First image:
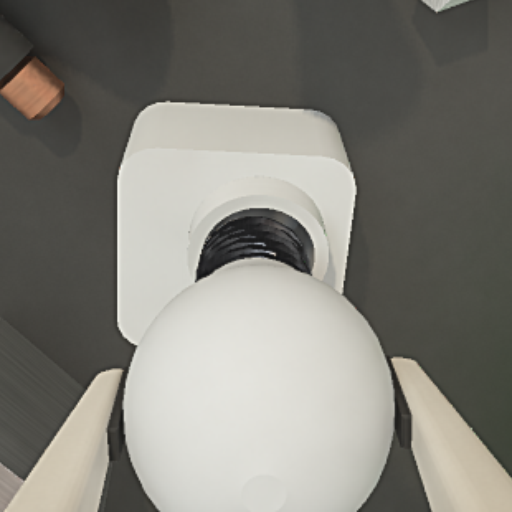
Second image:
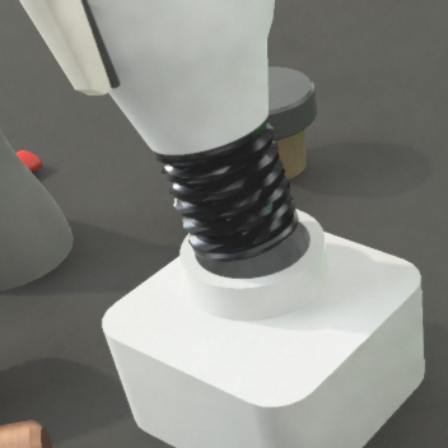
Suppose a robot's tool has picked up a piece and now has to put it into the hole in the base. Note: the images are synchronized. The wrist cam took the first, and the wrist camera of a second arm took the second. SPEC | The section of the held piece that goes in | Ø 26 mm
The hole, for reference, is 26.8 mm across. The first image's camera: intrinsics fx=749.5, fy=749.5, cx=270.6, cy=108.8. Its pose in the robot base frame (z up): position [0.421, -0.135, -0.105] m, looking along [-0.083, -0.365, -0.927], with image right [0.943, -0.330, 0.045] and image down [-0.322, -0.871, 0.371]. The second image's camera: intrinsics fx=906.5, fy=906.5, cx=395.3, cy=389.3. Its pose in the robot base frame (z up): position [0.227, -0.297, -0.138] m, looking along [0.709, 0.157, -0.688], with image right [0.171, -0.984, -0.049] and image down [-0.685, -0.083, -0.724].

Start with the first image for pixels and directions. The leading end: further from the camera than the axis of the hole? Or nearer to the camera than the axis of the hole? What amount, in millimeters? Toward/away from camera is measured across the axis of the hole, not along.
nearer, 0.1 mm
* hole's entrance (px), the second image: (252, 244)
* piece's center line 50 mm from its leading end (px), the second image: (168, 9)
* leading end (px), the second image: (246, 234)
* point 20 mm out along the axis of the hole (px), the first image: (261, 310)
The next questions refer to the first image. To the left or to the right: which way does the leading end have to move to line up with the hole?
right
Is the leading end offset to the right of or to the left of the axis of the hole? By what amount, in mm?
left, 1.4 mm
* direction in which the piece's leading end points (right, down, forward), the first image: [-0.04, -0.20, 0.98]
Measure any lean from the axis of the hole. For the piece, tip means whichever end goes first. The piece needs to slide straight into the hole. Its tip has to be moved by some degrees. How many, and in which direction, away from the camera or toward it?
10 degrees, toward the camera.
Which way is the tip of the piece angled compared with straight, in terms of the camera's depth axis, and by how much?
Away from the camera, 10°
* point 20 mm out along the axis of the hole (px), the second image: (238, 166)
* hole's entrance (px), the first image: (258, 257)
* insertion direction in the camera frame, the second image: [0.05, 0.72, 0.69]
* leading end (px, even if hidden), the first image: (252, 266)
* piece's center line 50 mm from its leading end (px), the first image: (258, 388)
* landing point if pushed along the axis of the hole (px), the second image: (249, 247)
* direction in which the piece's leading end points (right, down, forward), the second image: [0.20, 0.77, 0.61]
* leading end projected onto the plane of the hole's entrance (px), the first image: (252, 257)
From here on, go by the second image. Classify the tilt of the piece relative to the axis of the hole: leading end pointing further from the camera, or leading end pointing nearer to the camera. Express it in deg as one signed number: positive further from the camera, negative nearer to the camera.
-7
